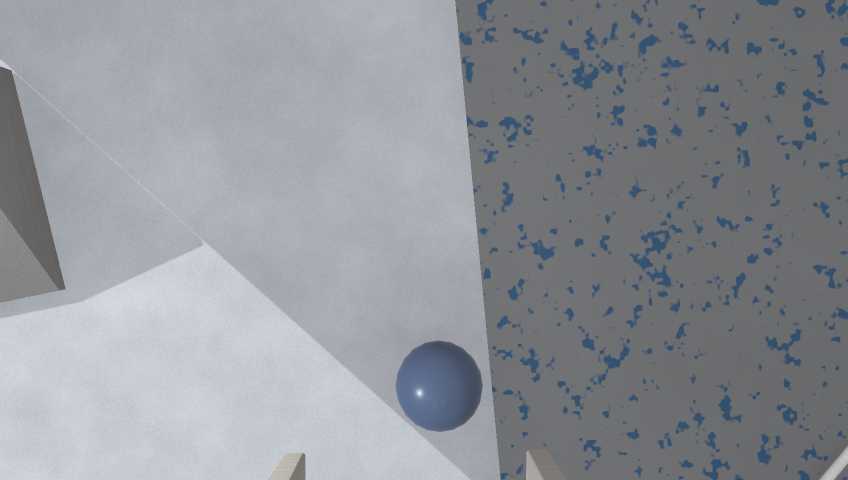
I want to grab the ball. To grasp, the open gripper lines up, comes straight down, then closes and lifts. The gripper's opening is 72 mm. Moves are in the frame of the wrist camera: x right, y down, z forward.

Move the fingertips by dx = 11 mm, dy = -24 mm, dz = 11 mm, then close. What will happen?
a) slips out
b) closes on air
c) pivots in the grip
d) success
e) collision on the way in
d
